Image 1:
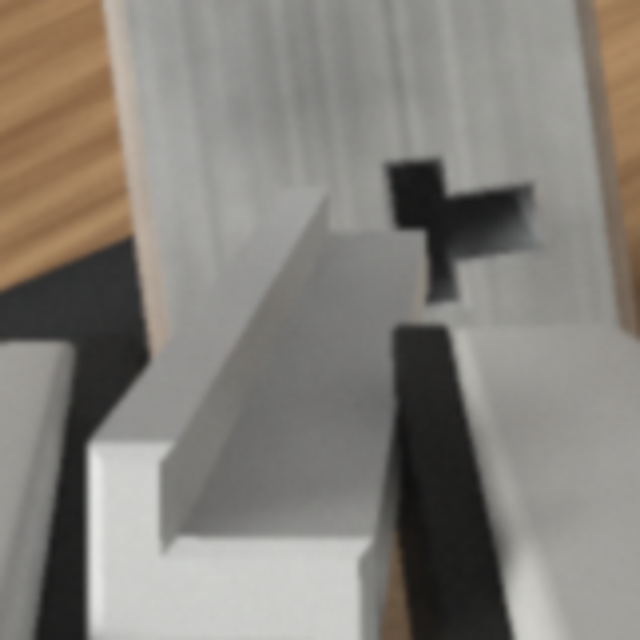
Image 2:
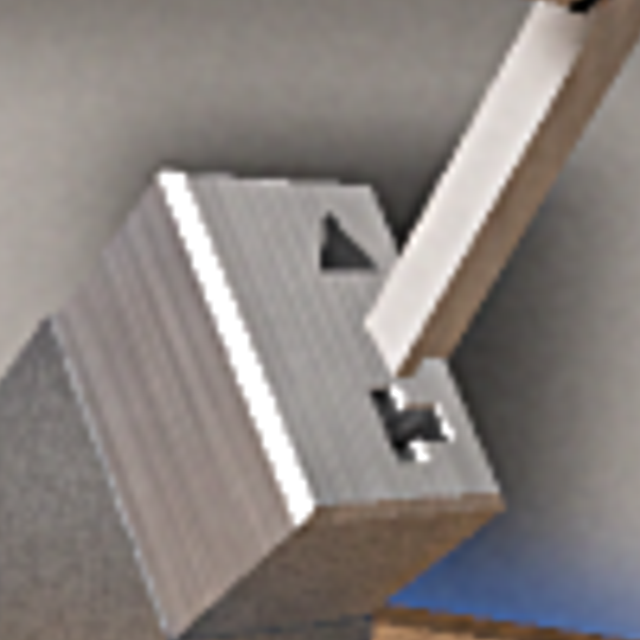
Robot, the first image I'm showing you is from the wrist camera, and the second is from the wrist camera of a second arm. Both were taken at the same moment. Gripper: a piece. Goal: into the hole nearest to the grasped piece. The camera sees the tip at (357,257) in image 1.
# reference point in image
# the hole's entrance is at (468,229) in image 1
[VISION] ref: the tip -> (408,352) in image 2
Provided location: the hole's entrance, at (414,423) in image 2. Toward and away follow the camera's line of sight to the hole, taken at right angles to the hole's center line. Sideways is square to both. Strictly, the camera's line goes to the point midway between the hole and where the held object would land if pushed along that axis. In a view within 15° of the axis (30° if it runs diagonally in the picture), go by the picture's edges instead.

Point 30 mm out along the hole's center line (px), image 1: (548,413)
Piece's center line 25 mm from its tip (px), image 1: (330,330)
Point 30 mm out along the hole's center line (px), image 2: (579,273)
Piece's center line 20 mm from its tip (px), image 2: (487,214)
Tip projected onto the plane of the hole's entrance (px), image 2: (356,403)
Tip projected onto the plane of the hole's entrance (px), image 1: (344,203)
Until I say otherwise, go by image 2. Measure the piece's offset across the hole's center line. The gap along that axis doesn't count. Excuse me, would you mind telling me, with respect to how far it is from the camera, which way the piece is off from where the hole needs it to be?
Too near the camera
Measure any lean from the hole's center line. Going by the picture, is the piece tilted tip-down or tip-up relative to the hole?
tip-down
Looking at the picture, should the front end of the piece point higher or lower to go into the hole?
higher
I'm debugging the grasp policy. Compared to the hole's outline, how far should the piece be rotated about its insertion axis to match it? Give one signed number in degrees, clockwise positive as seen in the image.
-6.0°
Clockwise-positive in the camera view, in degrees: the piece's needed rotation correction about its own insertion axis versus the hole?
-6.0°
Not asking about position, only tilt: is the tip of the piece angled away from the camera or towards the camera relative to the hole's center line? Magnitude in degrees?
0.1° away
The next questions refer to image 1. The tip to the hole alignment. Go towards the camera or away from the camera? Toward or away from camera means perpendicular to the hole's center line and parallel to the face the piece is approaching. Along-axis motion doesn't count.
Away
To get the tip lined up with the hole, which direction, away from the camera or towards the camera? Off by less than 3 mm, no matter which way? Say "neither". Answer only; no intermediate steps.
Away
